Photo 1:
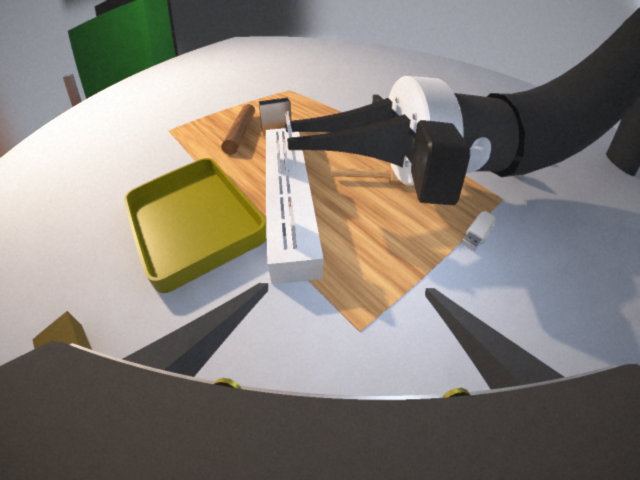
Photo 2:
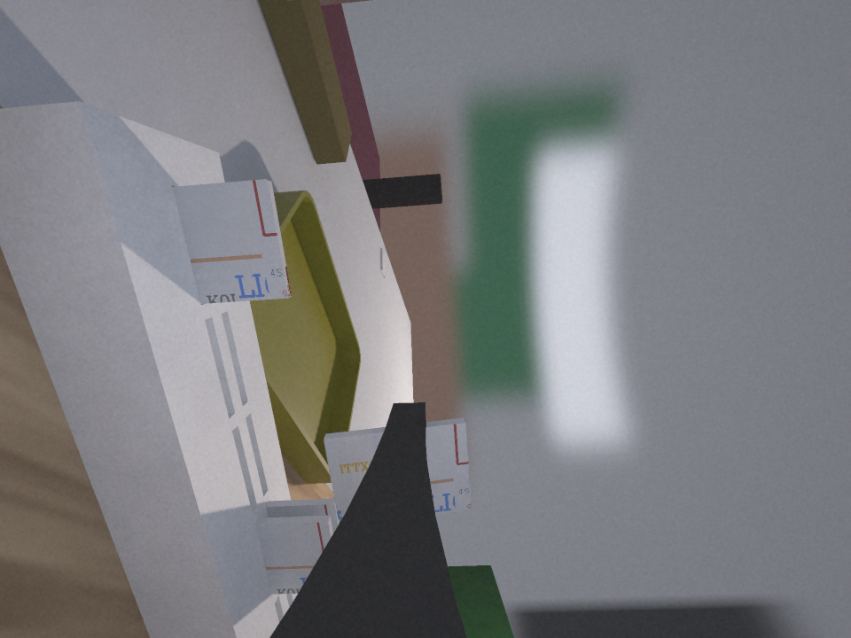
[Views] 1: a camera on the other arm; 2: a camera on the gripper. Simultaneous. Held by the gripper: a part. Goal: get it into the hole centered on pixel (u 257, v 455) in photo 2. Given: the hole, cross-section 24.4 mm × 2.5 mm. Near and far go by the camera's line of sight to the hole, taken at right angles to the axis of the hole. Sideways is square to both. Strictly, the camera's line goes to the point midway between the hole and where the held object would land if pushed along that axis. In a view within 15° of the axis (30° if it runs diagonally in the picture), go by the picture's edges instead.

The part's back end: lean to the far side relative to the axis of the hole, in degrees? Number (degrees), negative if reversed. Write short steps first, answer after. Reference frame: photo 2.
If it were straight, the part would be seen about 72° from end-on
It's seen about 76° from end-on
Its back end leans 76 - 72 = 4° to the far side, so its leading end points to the near side
Answer: 4

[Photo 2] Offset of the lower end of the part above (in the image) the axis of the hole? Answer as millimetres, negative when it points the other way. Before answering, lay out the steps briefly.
Leading end at (332, 481), hole at (257, 455)
Gap along the axis ≈ 24.3 mm
Pushed straight in, it lands at (231, 486)
Its miss has a component of 29.7 px toward the bottom of the picture
Scale that way ≈ 4.38 px/mm
Offset = 29.7 / 4.38 = 6.8 mm
Answer: -6.8

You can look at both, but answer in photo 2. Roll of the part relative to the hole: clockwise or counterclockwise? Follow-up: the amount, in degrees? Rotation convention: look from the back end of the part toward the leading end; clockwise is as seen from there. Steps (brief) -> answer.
Across its leading end, its midline runs from (324, 436) to (340, 523)
Matched to the hole, that would run from (324, 436) to (340, 523)
So it's rolled about 0°
Answer: 0°

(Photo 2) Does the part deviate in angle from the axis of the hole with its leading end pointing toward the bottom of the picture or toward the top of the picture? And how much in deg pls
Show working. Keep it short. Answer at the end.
Leading end at (332, 481)
30 mm back along its center line: (459, 465)
If it were straight, that would be at (461, 476)
The difference has a component of 10.2 px toward the top of the picture
At about 4.72 px/mm, that's 10.2 / 4.72 = 2.2 mm
Its back end leans asin(2.2 / 30) = 4° that way, so its leading end points toward the bottom of the picture
Answer: 4° down

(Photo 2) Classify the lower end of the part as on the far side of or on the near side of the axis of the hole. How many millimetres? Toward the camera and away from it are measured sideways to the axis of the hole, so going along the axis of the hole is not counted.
9.7 mm to the near side

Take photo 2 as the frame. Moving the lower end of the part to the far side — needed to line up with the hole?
yes
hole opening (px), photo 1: (280, 184)
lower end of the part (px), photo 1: (294, 157)
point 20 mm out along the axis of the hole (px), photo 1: (278, 163)
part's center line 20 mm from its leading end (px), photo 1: (290, 133)
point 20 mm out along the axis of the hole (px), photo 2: (330, 452)
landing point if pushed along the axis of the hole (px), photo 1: (295, 183)

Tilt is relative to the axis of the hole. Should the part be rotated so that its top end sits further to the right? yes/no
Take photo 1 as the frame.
yes

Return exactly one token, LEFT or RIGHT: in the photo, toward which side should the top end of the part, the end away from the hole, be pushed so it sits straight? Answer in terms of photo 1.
RIGHT
